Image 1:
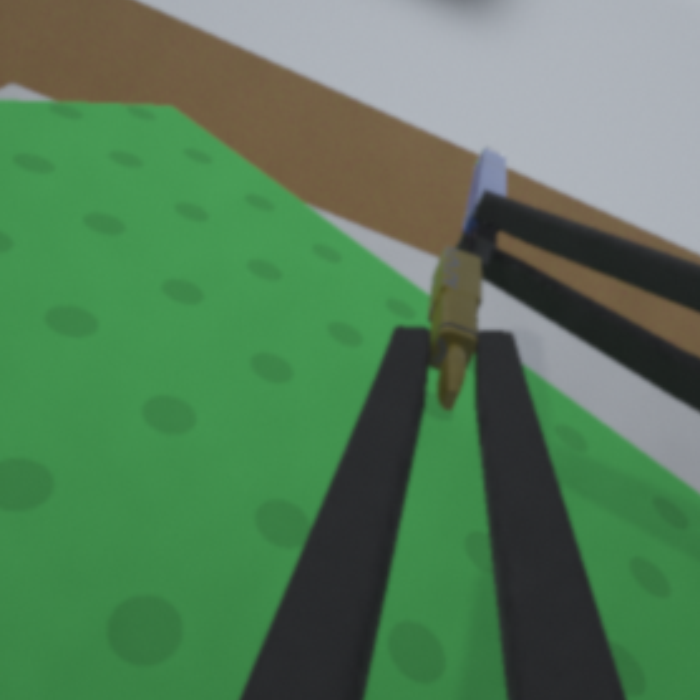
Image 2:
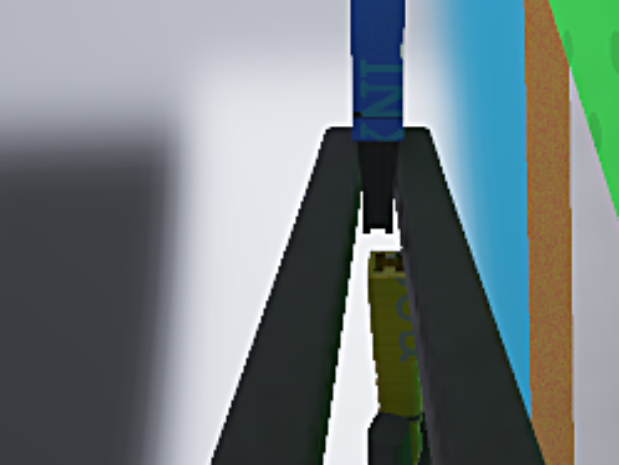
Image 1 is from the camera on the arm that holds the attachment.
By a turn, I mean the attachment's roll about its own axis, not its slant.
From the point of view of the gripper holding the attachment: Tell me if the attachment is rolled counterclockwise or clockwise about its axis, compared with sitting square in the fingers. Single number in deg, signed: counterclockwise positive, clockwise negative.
-19
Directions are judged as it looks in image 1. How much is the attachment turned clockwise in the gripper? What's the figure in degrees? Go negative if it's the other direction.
19
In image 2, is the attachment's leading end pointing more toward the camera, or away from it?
Toward
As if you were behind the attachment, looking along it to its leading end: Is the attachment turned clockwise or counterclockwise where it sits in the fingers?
Clockwise
